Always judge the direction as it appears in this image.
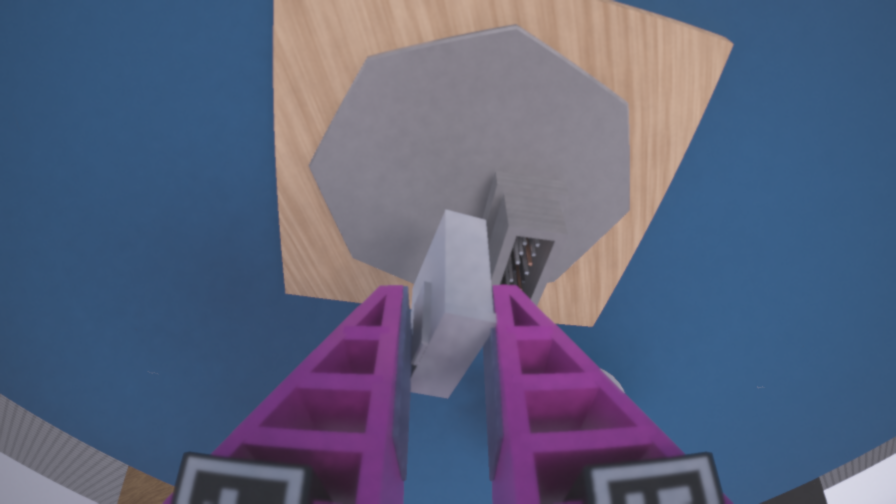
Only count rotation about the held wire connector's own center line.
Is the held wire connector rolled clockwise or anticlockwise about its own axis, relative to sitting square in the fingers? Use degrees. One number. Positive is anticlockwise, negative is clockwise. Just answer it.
-18
